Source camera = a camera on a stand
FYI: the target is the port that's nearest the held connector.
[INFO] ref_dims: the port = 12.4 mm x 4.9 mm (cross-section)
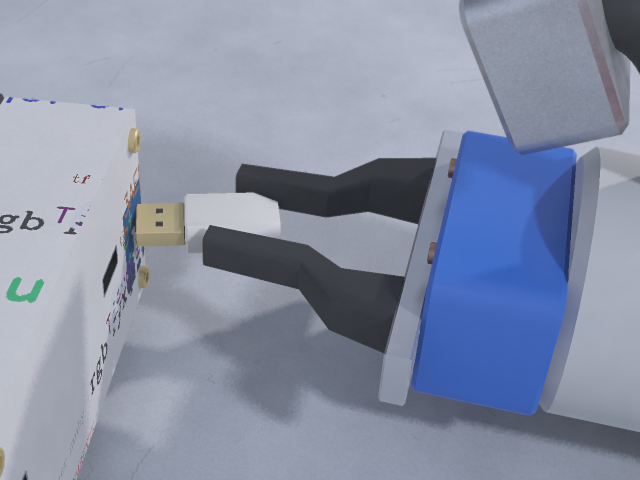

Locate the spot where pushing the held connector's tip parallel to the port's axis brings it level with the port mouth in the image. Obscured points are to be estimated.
(131, 224)
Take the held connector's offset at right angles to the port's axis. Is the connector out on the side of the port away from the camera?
Yes
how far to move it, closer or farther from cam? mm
closer, 17.1 mm
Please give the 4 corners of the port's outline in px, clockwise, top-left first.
(116, 246), (117, 261), (104, 295), (102, 279)
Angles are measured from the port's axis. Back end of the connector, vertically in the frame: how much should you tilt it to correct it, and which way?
8°, down
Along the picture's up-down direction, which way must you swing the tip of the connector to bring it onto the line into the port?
Upward
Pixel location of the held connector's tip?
(136, 225)
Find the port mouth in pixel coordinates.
(110, 270)
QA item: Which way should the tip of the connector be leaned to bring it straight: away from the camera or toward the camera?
The tip should be leaned 9° away from the camera.
